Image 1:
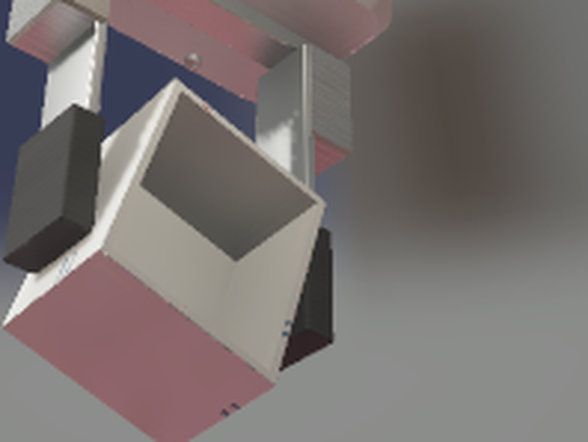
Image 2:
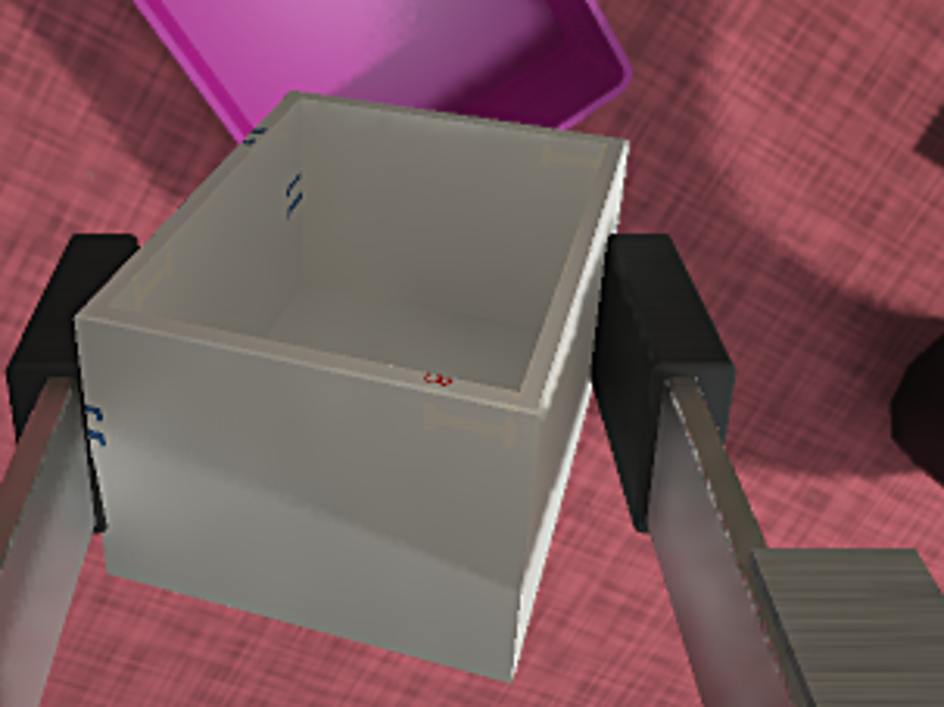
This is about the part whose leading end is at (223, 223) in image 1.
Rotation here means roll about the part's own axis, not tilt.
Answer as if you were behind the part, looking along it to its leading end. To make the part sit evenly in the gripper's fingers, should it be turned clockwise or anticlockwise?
Clockwise
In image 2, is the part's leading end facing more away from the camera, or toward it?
Toward
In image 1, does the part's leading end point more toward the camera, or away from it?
Toward
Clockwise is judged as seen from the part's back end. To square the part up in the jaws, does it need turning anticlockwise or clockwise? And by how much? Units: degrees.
18° clockwise
